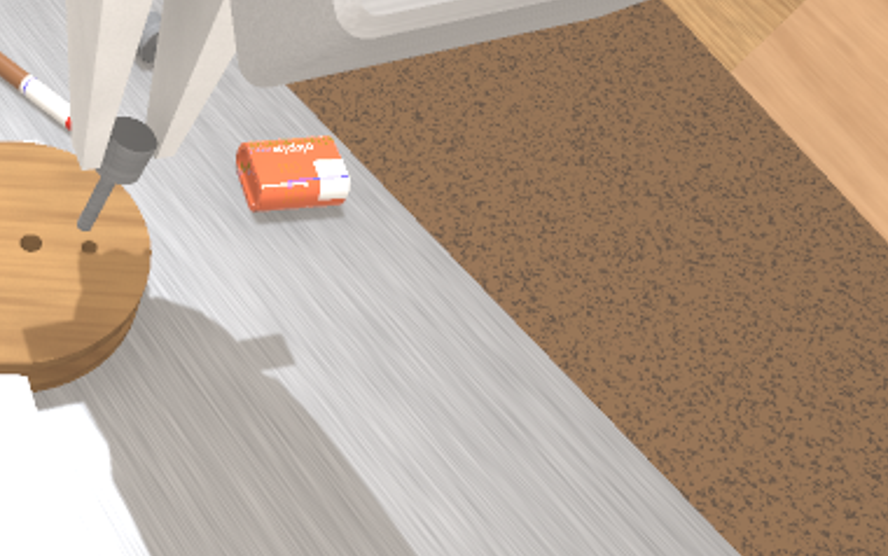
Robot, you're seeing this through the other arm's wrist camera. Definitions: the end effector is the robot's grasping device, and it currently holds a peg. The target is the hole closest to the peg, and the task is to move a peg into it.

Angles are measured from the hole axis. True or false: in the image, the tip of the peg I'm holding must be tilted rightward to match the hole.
True
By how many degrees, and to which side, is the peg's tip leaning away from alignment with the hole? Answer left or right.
13 degrees, left
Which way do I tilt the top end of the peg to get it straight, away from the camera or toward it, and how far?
Toward the camera, 8 degrees
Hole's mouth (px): [89, 246]
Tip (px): [83, 225]
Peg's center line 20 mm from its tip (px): [107, 182]
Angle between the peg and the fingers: 15°
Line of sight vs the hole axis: 39°
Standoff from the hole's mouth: 11.2 mm
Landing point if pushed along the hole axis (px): [79, 246]
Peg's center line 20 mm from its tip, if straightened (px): [92, 184]
